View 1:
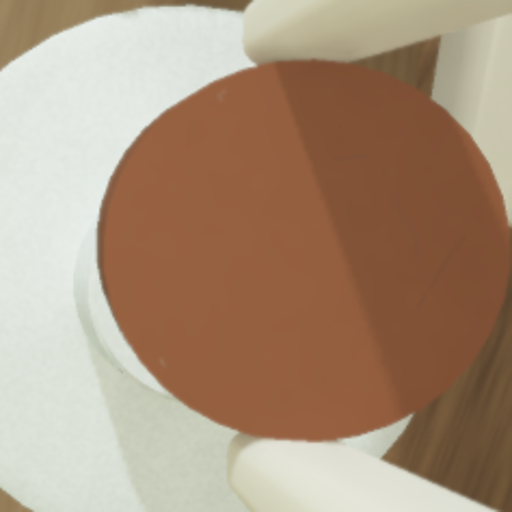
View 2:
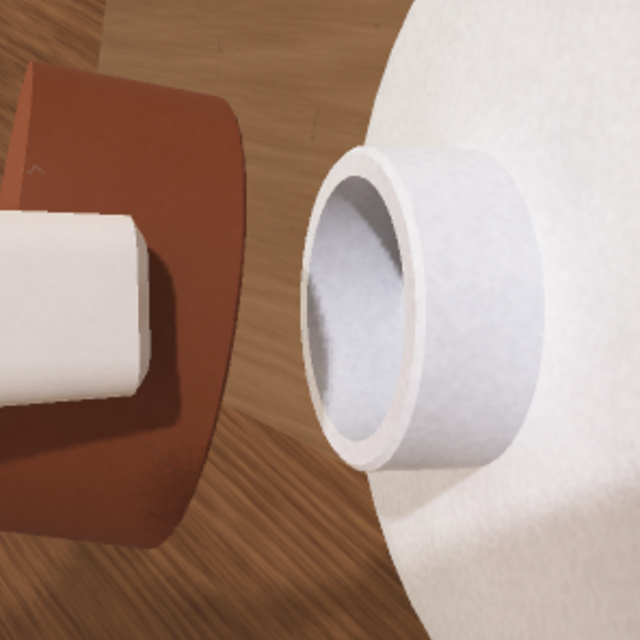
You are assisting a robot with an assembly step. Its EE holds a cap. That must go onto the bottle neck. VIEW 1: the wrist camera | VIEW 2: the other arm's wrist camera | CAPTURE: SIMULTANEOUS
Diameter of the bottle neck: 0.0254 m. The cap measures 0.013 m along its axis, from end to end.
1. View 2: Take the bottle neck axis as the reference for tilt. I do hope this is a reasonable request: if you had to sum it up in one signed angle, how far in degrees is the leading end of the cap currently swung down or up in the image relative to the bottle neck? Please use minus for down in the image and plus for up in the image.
-9°
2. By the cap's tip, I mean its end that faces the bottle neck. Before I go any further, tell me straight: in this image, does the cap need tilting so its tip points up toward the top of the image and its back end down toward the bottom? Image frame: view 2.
Yes
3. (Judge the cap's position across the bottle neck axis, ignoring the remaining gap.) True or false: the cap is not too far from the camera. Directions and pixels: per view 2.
True
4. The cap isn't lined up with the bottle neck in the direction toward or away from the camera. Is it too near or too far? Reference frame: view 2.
Too near
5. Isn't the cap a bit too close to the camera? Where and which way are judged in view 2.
Yes
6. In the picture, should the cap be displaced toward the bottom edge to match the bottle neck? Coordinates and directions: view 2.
No
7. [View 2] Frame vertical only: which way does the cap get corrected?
Toward the top
